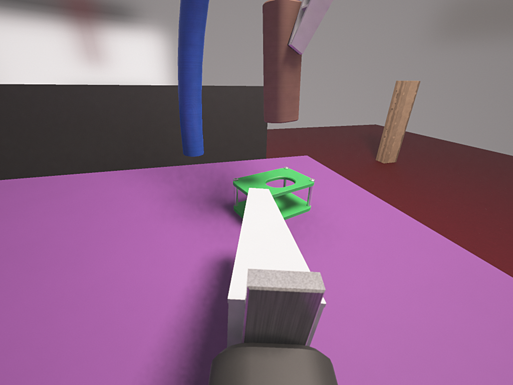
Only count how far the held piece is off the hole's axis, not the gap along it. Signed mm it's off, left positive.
3.7 mm

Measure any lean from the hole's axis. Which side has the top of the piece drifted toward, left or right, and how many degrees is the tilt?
Left, 3°
